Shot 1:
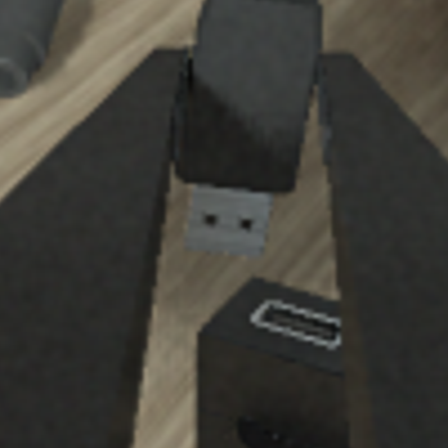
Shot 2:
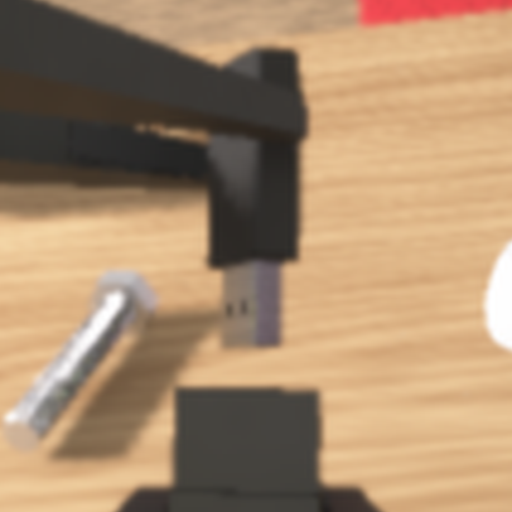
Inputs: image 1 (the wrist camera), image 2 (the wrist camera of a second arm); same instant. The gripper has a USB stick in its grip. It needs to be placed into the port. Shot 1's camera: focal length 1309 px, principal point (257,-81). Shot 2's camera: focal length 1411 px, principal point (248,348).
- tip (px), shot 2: (250,349)
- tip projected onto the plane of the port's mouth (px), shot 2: (247,418)
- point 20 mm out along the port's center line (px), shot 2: (258,257)
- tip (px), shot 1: (222,246)
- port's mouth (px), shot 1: (300,323)
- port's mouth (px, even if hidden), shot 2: (253,403)
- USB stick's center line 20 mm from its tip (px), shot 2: (253,209)
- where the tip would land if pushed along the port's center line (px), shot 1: (221,306)
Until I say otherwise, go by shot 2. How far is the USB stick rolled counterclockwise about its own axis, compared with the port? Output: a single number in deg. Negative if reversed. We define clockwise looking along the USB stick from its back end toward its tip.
28
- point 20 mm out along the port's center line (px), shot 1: (305,201)
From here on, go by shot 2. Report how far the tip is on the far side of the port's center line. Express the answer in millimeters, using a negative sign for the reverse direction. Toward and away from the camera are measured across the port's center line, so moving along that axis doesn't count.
12.7
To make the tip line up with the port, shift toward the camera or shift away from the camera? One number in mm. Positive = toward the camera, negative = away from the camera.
12.7
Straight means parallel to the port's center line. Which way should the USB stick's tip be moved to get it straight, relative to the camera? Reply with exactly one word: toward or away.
toward
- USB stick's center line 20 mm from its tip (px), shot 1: (242,128)
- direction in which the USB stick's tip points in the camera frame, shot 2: [-0.02, 1.00, -0.06]
